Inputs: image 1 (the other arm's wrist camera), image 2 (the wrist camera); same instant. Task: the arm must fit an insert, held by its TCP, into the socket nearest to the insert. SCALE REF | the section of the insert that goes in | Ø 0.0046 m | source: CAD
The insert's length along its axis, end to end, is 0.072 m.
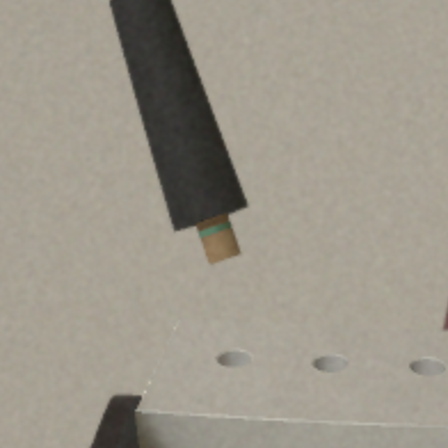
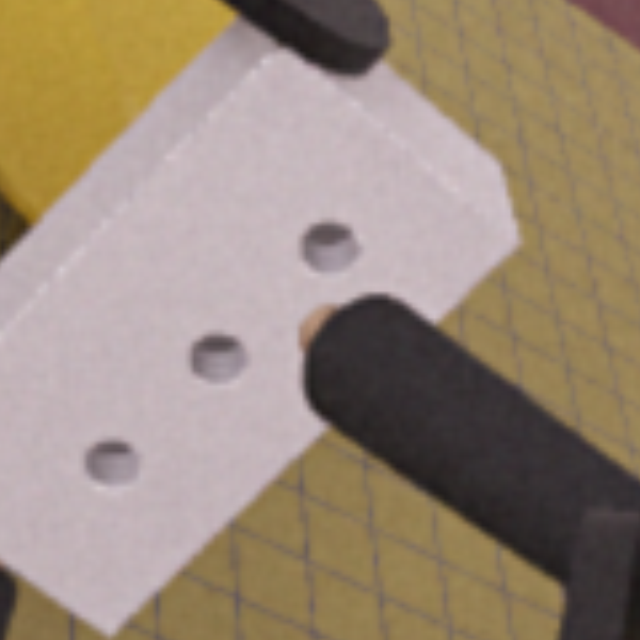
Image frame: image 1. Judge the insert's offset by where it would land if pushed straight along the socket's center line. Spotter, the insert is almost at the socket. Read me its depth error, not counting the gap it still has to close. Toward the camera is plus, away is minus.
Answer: +1.8 mm
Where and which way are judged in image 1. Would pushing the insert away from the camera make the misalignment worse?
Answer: No
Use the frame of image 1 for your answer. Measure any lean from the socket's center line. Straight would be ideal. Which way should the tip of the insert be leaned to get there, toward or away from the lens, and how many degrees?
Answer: Away from the lens, 24°
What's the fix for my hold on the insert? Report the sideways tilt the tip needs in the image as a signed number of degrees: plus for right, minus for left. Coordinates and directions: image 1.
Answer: -16°
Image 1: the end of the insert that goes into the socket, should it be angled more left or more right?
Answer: left
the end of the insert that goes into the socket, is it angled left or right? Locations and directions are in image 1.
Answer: right
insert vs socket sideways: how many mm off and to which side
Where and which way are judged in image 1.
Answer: 0.6 mm, left
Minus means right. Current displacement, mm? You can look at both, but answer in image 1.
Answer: 0.6 mm
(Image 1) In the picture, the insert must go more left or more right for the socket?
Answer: More right
